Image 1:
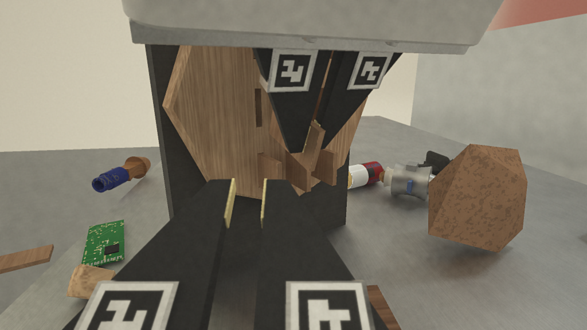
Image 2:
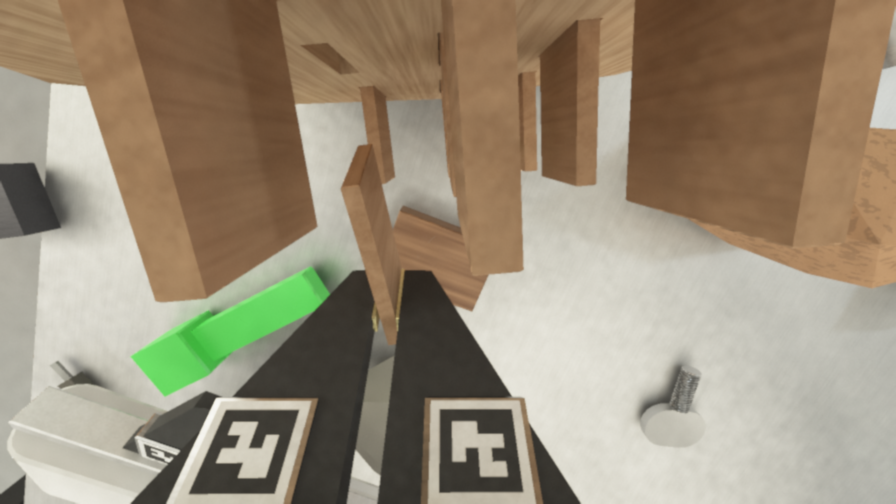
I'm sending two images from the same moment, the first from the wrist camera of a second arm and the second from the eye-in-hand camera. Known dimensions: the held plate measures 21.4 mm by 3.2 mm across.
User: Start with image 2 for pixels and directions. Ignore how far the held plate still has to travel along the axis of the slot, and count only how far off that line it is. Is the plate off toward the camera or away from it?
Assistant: away
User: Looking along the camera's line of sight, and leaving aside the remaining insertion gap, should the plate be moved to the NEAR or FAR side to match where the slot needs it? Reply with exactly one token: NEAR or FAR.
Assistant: NEAR
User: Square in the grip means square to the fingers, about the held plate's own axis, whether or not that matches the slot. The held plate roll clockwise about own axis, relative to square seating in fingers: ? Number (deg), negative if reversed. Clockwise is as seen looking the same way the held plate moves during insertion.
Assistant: 3.2
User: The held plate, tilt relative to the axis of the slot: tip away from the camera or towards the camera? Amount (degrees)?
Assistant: Towards, 18.1 degrees
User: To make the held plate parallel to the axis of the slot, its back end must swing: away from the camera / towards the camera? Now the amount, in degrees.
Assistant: Towards, 18.1 degrees
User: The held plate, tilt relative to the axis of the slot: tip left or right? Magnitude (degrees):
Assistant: Left, 6.4 degrees
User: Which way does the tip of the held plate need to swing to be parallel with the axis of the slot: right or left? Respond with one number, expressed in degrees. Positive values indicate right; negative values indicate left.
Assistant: 6.4
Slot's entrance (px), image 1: (258, 108)
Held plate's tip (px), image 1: (274, 115)
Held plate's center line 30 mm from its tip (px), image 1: (305, 142)
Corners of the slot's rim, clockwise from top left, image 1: (254, 88), (261, 88), (262, 126), (256, 127)
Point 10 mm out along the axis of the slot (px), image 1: (266, 109)
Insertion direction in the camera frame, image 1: [-0.53, -0.25, 0.81]
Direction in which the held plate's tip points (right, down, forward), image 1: [-0.54, -0.54, 0.65]
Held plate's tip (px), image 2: (358, 162)
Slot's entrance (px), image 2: (335, 61)
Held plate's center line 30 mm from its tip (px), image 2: (390, 283)
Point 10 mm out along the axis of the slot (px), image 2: (344, 122)
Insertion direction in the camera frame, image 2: [-0.08, -0.96, -0.27]
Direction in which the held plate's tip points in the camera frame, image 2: [-0.11, -0.81, -0.57]
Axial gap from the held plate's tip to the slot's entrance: 17.1 mm
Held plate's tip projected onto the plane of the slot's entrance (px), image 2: (343, 63)
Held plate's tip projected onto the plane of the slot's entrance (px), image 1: (260, 111)
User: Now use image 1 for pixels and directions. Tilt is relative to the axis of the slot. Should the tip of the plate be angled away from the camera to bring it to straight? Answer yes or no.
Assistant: yes
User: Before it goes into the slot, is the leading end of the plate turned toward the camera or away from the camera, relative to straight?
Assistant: toward
